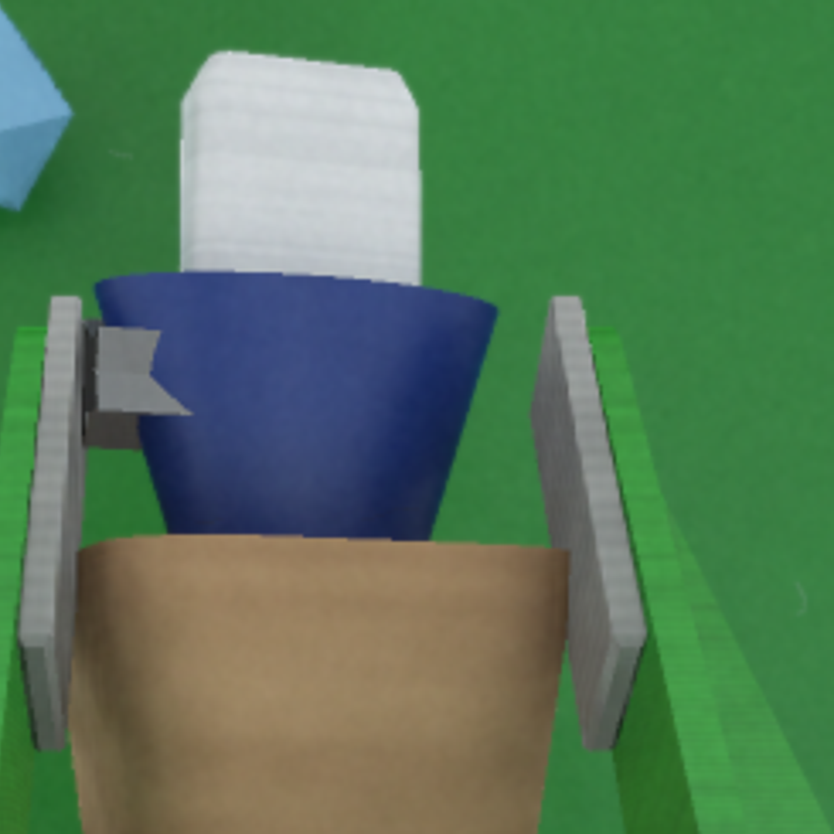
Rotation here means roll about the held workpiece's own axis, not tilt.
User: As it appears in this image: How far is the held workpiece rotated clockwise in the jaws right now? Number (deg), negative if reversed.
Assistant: 17

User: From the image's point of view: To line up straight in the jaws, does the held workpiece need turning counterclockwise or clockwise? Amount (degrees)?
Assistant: Counterclockwise, 17°

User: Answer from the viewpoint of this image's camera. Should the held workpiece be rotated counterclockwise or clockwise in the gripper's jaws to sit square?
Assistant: Counterclockwise

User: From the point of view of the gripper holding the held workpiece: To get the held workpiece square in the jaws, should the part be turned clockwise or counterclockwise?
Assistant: Counterclockwise
